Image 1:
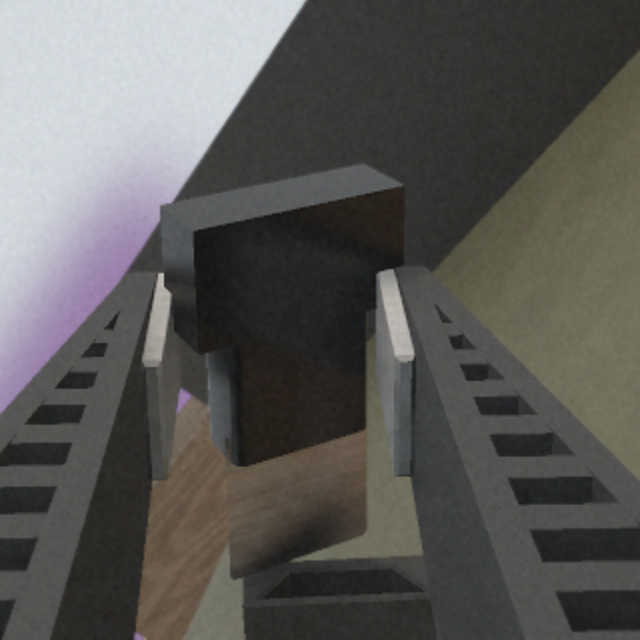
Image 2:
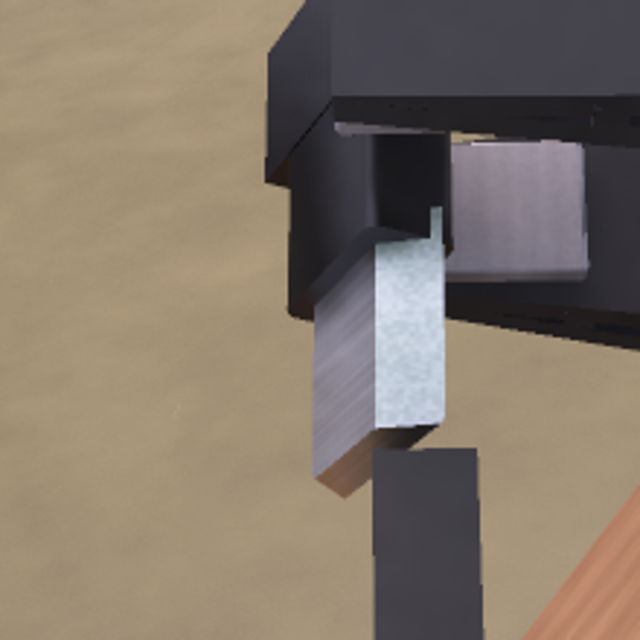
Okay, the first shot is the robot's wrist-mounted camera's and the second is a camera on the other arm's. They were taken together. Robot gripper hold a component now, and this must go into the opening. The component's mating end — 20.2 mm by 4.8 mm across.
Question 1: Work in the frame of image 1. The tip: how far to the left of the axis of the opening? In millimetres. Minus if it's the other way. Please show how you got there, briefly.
Tip at (291, 547), opening at (341, 580)
Gap along the axis ≈ 1.6 mm
Pushed straight in, it lands at (292, 558)
Its miss has a component of 48.1 px to the left
Scale that way ≈ 7.75 px/mm
Offset = 48.1 / 7.75 = 6.2 mm
=> 6.2

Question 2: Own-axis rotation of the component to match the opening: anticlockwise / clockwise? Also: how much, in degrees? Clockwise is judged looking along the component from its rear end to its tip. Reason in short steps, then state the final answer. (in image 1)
Across its tip, its midline runs from (229, 569) to (351, 527)
Matched to the opening, that would run from (222, 548) to (361, 546)
So it's rolled about 28° anticlockwise
=> clockwise, 28°

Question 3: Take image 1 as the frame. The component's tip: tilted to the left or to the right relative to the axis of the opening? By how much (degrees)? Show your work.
Tip at (291, 547)
30 mm back along its center line: (287, 342)
If it were straight, that would be at (278, 341)
The difference has a component of 8.6 px to the right
At about 8.11 px/mm, that's 8.6 / 8.11 = 1.1 mm
Its rear end leans asin(1.1 / 30) = 2° that way, so its tip points to the left
=> left, 2°

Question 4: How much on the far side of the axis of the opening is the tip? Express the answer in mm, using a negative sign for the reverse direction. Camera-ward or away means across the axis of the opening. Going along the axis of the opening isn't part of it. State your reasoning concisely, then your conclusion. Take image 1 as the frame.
Image 1: tip at (291, 547), opening at (341, 580)
Image 2: tip at (367, 458), opening at (425, 499)
Let g be the gap along the axis, d the offset away from image 1's camera, and s the offset to the right in image 1
s ≈ -6.2 mm
In image 1 it looks 4.2 mm out along the axis: 0.8 g + 0.6 d + 0.01 s = 4.2
In image 2 it looks -5.0 mm across the axis (right is positive): -1.0 d + 0.01 s = -5.0
Solving: g = 1.6 mm, d = 4.9 mm
=> 4.9

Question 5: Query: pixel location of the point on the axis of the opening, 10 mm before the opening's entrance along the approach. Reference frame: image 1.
(338, 512)

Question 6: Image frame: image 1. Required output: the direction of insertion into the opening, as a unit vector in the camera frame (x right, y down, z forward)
[0.07, 0.95, 0.30]

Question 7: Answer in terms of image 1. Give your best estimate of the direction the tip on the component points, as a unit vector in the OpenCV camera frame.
[0.03, 0.95, 0.31]

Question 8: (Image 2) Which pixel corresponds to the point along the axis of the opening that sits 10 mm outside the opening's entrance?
(423, 395)

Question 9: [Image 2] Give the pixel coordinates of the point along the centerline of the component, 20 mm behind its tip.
(367, 255)

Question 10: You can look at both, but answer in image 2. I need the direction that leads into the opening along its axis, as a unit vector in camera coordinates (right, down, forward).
[0.01, 0.94, -0.35]

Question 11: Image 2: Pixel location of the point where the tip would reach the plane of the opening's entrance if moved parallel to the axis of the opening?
(367, 476)
